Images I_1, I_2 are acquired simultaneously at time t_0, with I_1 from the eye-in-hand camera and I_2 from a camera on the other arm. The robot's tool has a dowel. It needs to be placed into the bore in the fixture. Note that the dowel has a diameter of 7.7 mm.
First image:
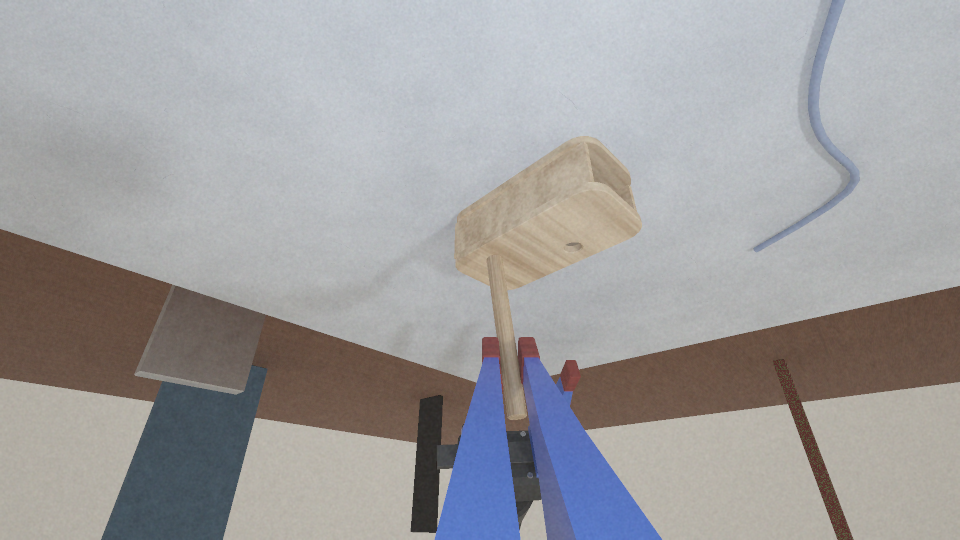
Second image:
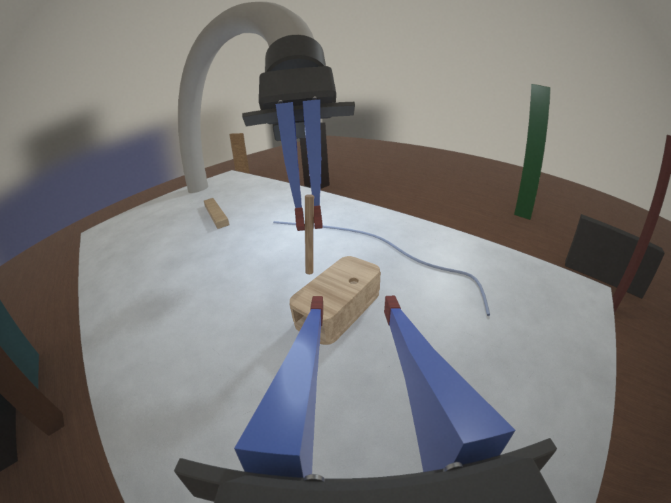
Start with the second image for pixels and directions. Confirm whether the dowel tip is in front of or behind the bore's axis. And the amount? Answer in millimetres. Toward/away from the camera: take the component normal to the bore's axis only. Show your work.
The second image: tip at [309, 272], bore at [353, 280]
The first image: tip at [494, 258], bore at [573, 248]
Let g be the gap along the axis, d the offset away from the second image's camera, and s the offset to the right in the second image
s ≈ -41.0 mm
In the second image it looks 8.5 mm out along the axis: 0.79 g + 0.61 d + 0.06 s = 8.5
In the first image it looks -0.3 mm out along the axis: 0.84 g - 0.51 d + 0.17 s = -0.3
Solving: g = 10.6 mm, d = 4.3 mm
Final answer: behind, 4.3 mm

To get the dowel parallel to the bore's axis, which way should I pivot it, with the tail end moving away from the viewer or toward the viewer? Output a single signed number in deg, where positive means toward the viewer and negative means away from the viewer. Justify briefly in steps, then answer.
Tip at [309, 272]
50 mm back along its center line: [309, 223]
If it were straight, that would be at [303, 224]
The difference has a component of 1.0 px away from the viewer
At about 0.51 px/mm, that's 1.0 / 0.51 = 2.0 mm
Its tail end leans asin(2.0 / 50) = 2° that way, so its tip points toward the viewer
Final answer: 2

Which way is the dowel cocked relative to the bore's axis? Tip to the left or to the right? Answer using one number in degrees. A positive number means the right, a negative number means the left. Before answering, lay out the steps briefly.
Tip at [309, 272]
50 mm back along its center line: [309, 223]
If it were straight, that would be at [303, 224]
The difference has a component of 5.9 px to the right
At about 1.17 px/mm, that's 5.9 / 1.17 = 5.0 mm
Its tail end leans asin(5.0 / 50) = 6° that way, so its tip points to the left
Final answer: -6
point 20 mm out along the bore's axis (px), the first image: [577, 282]
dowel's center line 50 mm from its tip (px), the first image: [508, 356]
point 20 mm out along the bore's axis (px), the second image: [353, 263]
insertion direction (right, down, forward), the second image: [0.06, 0.85, 0.52]
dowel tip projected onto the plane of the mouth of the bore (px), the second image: [310, 281]
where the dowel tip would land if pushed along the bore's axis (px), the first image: [493, 240]
